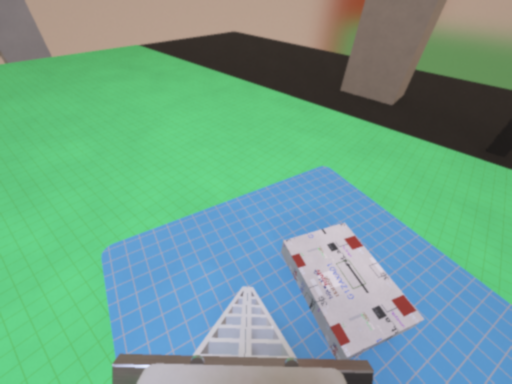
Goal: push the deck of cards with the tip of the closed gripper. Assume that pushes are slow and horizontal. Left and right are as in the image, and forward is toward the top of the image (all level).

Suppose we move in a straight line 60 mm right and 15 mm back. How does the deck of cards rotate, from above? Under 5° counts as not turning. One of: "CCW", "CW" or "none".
CCW
